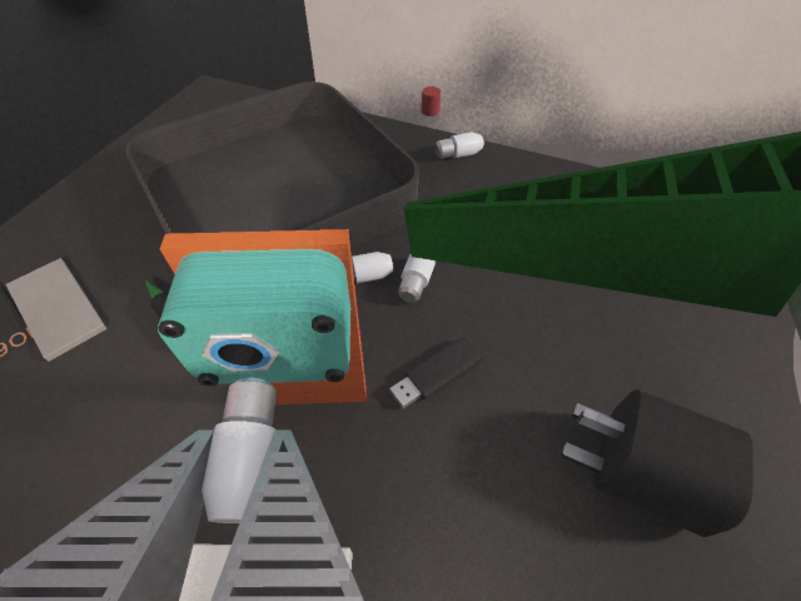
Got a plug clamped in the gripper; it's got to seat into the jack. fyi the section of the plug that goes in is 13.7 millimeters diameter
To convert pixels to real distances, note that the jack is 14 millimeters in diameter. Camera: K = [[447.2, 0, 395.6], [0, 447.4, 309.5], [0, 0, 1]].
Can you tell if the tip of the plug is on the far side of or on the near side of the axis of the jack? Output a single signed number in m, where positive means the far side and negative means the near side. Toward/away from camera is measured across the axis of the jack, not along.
-0.0052
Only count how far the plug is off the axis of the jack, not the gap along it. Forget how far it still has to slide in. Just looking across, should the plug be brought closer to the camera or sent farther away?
farther away
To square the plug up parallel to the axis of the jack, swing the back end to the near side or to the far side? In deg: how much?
5.6° to the near side
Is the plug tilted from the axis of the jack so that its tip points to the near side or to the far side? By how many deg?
5.6° to the near side
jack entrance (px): [240, 354]
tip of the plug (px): [254, 383]
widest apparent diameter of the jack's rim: 46 px
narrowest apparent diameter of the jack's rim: 21 px
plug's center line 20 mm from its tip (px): [242, 451]
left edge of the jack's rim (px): [217, 351]
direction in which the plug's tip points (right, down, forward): [0.00, -0.86, 0.51]
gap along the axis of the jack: 0.0120 m
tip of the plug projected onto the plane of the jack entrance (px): [259, 349]
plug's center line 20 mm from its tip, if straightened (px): [243, 449]
